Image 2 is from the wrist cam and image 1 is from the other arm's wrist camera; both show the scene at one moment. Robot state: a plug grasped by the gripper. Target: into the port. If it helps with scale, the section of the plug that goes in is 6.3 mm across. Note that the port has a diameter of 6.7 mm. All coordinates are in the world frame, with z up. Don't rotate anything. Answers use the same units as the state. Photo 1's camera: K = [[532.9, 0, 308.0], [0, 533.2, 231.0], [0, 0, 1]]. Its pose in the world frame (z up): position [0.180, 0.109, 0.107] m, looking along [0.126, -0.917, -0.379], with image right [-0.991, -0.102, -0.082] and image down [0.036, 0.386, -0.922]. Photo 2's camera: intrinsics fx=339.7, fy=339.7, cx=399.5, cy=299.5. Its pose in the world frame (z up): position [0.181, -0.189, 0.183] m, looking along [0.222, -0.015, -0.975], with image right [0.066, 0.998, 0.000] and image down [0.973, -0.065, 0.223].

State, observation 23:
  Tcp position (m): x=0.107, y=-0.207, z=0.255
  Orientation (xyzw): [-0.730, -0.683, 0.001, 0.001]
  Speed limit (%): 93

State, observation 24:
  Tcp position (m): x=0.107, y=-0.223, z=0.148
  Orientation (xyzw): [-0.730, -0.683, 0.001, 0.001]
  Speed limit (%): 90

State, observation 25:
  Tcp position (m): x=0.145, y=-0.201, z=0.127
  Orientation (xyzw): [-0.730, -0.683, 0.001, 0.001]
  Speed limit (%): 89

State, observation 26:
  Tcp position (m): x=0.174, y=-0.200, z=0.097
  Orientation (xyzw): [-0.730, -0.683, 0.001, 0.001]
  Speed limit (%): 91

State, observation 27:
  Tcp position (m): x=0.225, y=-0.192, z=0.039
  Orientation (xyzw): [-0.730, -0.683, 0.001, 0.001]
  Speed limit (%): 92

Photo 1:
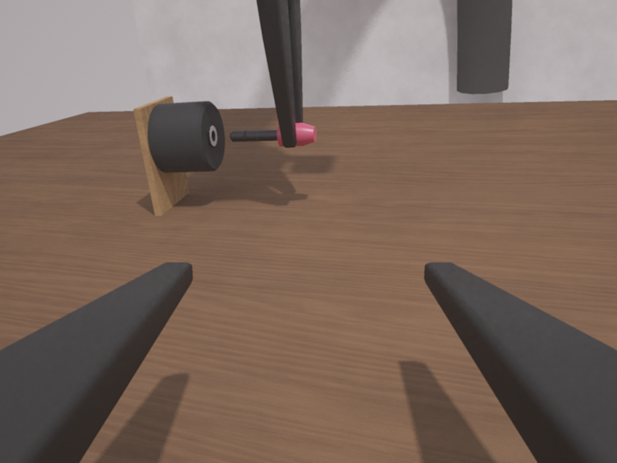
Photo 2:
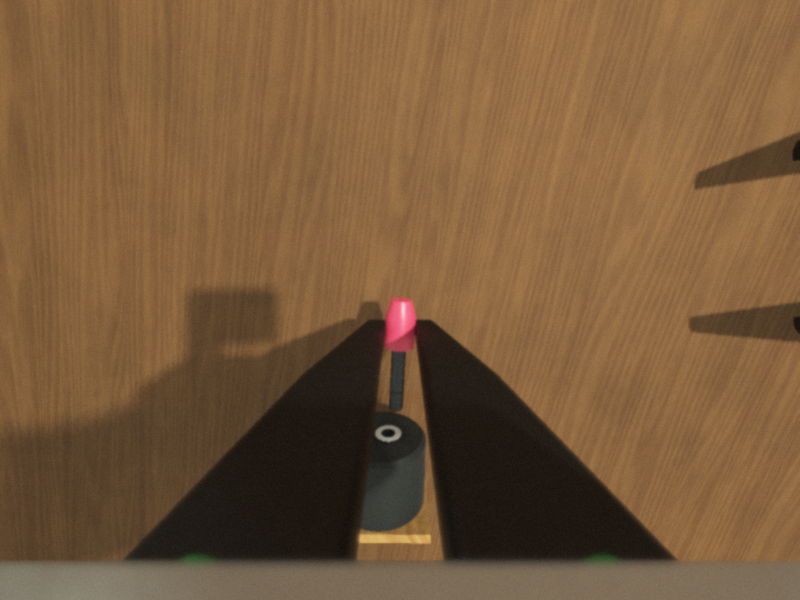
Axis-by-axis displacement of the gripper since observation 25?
x=0.080, y=0.009, z=-0.088
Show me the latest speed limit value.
92%
